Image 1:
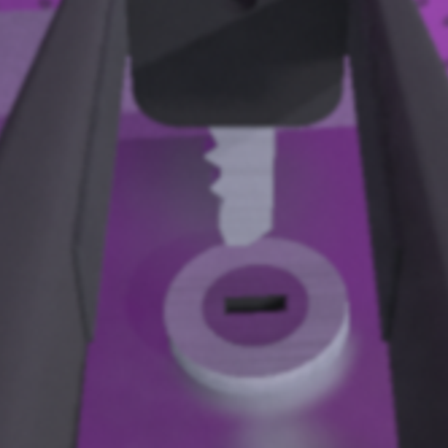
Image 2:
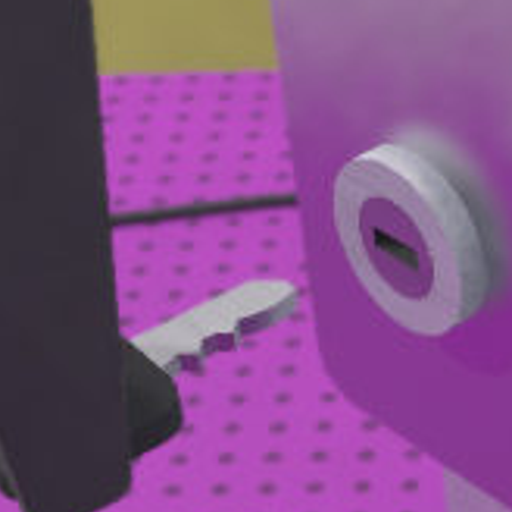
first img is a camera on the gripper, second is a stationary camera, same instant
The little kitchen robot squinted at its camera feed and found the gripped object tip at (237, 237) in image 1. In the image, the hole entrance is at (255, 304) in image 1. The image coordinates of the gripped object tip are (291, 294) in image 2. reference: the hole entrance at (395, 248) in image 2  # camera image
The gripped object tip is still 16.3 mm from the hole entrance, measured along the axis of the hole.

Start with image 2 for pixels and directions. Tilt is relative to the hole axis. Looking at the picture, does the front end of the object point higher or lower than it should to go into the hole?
lower

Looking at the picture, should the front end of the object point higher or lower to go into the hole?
higher
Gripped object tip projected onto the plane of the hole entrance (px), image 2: (398, 234)

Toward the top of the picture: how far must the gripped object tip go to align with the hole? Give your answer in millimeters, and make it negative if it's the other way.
-1.3

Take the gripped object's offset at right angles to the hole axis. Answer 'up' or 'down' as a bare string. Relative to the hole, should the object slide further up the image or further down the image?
down
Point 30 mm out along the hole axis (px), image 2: (194, 362)
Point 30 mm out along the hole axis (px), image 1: (233, 140)
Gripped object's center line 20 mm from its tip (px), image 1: (237, 111)
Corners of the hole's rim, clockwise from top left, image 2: (372, 225), (417, 250), (419, 271), (375, 245)

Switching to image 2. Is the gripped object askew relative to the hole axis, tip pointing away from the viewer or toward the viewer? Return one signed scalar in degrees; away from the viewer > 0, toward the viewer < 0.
-5

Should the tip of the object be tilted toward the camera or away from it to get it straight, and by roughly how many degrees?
Away from the camera, 5°
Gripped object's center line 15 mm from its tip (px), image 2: (179, 349)
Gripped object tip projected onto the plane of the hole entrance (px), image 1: (249, 319)
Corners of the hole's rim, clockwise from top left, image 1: (223, 297), (287, 293), (287, 312), (223, 315)

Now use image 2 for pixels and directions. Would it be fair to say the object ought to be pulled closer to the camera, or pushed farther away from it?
pushed

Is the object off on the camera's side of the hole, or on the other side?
the camera's side
